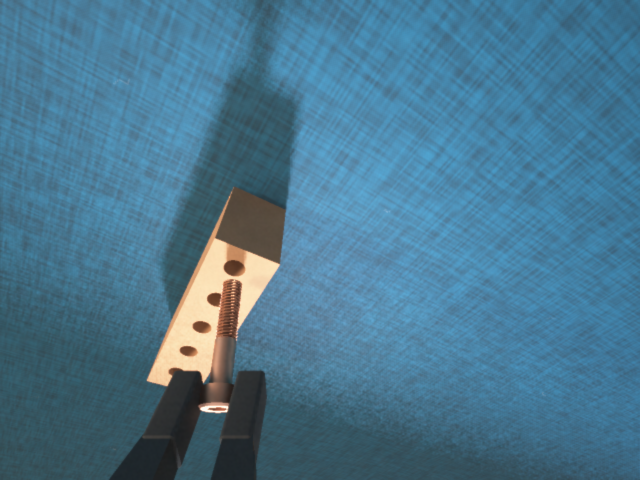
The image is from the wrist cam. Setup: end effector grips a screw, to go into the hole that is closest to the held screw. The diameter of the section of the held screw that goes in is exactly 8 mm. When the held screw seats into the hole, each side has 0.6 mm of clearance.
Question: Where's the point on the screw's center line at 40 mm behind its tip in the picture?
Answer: (220, 386)
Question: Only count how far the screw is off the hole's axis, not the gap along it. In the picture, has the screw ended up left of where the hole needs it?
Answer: No
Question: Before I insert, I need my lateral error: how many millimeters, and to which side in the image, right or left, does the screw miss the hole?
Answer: 1 mm, right
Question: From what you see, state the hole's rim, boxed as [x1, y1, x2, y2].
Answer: [223, 260, 245, 276]
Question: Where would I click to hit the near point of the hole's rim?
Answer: (236, 260)
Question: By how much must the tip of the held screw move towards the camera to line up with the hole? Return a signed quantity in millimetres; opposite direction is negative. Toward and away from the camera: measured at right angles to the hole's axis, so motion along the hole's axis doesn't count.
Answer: +3
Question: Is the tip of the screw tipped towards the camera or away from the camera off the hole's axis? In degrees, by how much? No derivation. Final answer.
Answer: Towards, 16 degrees
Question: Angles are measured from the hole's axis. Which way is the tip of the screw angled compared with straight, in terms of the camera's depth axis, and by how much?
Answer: Toward the camera, 16°
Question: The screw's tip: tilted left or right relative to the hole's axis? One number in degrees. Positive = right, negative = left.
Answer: -7
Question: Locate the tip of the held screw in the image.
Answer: (232, 283)
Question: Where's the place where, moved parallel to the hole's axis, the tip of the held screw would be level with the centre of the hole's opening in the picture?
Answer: (235, 273)
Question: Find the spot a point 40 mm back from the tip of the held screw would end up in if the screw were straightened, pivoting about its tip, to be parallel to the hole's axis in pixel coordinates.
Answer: (210, 370)
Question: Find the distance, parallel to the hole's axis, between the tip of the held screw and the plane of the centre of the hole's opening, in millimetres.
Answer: 6 mm
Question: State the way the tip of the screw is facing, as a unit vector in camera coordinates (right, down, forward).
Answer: [-0.03, -0.81, 0.58]
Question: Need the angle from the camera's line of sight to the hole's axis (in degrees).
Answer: 43 degrees
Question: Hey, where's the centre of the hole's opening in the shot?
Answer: (234, 268)
